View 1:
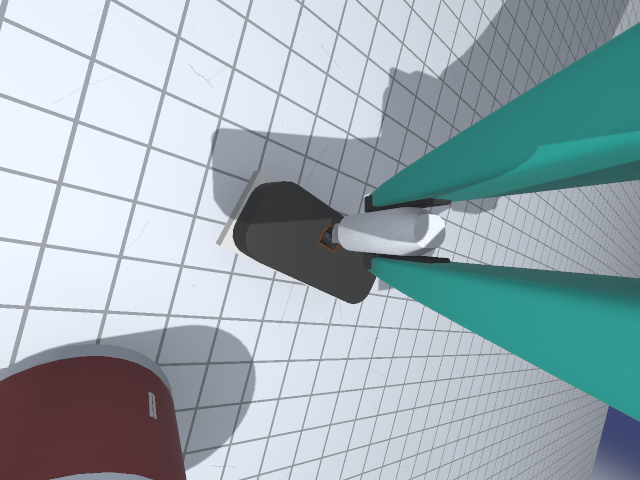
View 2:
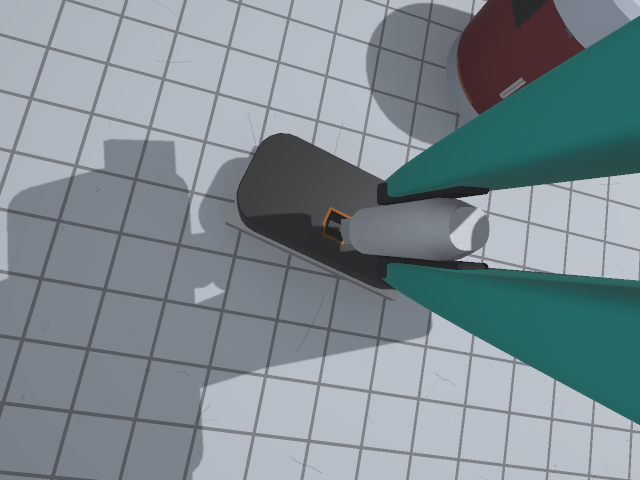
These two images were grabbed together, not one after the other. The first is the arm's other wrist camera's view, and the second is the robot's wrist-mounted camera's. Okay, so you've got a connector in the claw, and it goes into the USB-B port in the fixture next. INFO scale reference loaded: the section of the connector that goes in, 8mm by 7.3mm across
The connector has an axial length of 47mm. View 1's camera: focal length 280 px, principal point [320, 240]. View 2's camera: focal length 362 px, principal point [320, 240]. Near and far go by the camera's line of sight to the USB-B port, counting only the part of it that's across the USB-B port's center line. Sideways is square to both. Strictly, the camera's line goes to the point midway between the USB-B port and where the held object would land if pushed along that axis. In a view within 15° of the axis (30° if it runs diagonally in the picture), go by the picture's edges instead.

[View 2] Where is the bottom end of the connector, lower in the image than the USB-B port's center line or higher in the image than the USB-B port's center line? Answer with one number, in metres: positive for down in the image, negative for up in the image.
0.0036
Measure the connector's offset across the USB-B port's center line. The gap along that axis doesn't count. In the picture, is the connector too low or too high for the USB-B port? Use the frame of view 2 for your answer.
It's too low in the picture.
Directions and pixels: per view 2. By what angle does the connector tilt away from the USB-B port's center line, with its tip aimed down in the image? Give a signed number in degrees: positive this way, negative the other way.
-12
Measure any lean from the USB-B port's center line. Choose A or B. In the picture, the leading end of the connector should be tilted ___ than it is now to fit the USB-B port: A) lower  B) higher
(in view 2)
A
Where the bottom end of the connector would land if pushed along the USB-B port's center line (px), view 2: [344, 235]
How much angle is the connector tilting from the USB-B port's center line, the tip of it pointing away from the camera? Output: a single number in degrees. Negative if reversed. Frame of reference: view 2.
-6
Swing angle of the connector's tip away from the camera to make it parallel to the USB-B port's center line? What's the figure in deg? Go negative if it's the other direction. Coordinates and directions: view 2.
6
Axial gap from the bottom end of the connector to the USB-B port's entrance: 0.0092 m
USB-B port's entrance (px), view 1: [331, 237]
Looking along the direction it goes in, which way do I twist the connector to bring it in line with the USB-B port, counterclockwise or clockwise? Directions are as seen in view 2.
Twist it 26° clockwise.
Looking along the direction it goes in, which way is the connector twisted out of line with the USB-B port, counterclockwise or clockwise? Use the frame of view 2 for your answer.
It's twisted 26° counterclockwise out of line.
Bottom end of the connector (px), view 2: [352, 231]
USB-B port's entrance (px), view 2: [338, 226]
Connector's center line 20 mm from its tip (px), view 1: [368, 232]
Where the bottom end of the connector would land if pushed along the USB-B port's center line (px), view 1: [327, 230]
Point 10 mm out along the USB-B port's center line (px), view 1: [345, 241]
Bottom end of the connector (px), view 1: [341, 233]
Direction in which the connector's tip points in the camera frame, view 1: [-0.37, -0.01, 0.93]
